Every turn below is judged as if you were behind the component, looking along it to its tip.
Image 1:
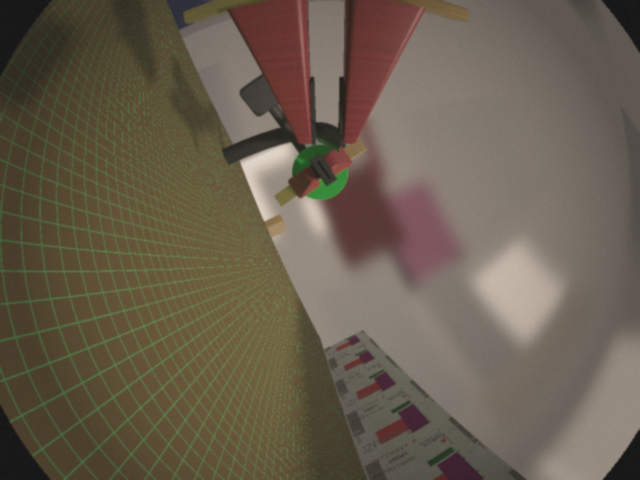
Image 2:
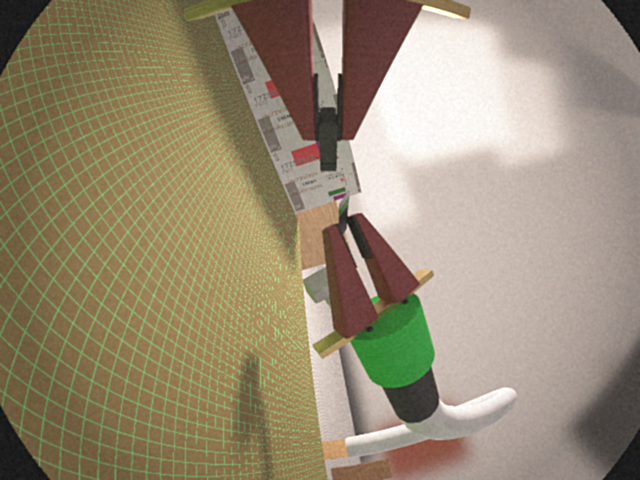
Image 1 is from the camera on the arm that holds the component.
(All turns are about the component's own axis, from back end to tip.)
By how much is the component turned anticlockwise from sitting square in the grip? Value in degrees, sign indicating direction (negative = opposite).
-28.5

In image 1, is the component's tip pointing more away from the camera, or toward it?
Away

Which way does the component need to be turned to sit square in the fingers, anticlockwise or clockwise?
Anticlockwise
